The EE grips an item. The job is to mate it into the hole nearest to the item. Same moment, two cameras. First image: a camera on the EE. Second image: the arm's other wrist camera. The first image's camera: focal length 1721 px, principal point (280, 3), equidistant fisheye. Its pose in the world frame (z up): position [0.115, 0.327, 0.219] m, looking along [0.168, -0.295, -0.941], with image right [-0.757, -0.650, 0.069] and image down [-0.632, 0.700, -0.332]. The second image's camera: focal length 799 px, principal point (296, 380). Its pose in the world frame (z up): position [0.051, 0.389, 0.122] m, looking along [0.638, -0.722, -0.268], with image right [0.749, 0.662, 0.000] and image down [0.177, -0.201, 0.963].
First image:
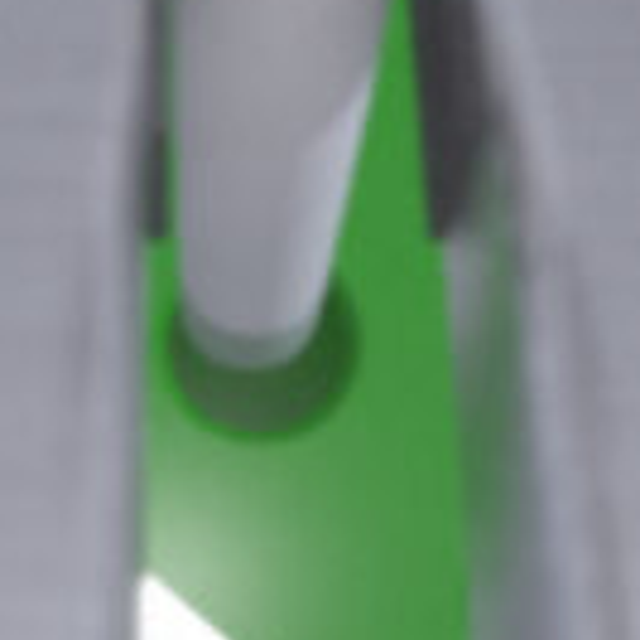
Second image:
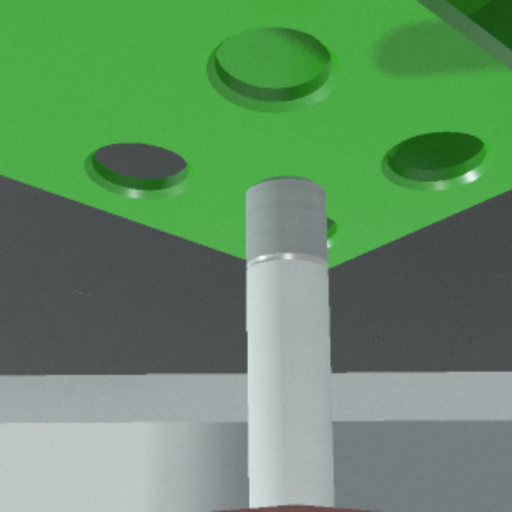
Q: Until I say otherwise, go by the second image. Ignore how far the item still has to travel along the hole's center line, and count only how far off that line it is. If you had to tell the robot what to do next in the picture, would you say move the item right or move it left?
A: I'd say move it left.
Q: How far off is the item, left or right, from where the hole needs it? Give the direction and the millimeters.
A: 2.1 mm right
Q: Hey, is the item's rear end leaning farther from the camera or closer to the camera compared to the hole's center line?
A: farther
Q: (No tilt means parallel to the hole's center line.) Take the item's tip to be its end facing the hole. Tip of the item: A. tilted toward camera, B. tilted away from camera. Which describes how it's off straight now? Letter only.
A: A
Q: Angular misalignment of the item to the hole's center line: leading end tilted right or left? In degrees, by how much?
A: 1.3 degrees left
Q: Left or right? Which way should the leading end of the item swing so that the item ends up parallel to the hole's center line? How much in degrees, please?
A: 1.3 degrees right
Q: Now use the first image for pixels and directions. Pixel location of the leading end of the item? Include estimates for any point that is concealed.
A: (249, 306)
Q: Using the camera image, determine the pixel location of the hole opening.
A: (258, 340)
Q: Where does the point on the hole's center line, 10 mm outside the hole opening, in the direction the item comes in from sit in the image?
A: (264, 325)
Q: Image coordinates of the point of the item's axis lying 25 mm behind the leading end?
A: (257, 220)
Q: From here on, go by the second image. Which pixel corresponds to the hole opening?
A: (273, 73)
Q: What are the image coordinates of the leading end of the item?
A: (285, 189)
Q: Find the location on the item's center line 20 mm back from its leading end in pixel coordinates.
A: (288, 311)
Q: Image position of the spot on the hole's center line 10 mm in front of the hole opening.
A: (273, 125)
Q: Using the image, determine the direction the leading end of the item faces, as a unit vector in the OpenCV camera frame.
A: [-0.02, -0.99, 0.15]
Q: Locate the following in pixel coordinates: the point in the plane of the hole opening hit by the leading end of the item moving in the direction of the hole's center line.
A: (286, 73)
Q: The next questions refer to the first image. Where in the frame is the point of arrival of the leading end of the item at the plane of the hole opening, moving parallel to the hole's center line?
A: (238, 339)
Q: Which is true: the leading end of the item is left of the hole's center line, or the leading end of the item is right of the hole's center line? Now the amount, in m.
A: 0.0021 m left
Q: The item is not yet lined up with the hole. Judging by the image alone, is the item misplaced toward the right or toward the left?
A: Toward the left
